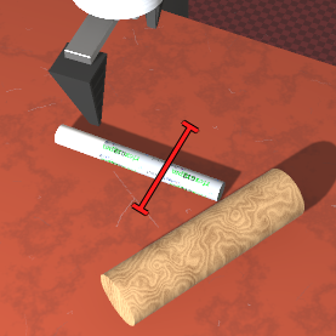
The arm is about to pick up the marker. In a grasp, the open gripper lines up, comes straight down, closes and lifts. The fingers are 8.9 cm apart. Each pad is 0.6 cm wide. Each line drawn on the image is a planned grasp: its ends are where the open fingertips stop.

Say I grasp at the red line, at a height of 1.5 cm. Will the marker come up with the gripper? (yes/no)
no
